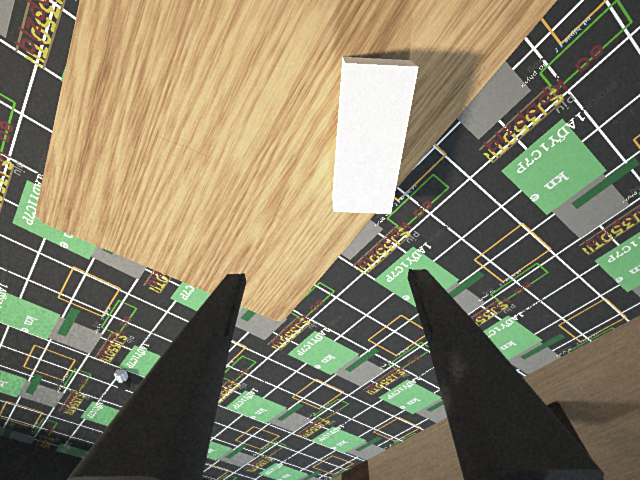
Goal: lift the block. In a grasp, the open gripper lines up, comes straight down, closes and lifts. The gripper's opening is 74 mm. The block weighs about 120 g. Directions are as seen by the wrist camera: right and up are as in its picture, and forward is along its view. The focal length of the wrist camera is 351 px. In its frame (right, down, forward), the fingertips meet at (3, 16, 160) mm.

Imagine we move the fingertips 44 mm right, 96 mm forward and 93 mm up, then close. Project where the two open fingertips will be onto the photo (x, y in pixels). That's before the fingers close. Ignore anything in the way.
(333, 135) and (435, 132)

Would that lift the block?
Yes
